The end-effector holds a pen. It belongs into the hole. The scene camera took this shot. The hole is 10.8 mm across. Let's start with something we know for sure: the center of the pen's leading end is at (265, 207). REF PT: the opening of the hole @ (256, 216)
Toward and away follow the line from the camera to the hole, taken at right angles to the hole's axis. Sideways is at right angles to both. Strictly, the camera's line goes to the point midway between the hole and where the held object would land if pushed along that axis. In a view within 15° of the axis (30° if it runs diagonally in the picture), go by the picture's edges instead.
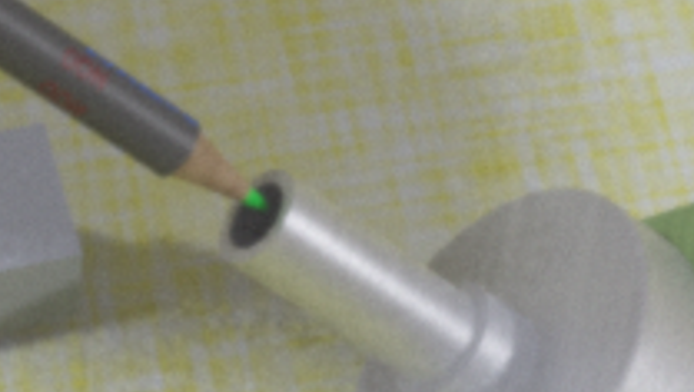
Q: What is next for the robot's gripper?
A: Swing the pen's tail end 3.8 degrees toward the camera, pivoting on its leading end. Shift the pen 2 mm down in the image and 1 mm away from the camera. Then push it straight in.
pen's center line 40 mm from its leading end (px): (46, 59)
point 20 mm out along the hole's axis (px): (152, 146)
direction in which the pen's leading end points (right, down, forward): [0.75, 0.48, 0.45]

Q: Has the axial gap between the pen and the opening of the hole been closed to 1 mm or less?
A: yes
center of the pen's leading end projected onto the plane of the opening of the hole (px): (266, 208)
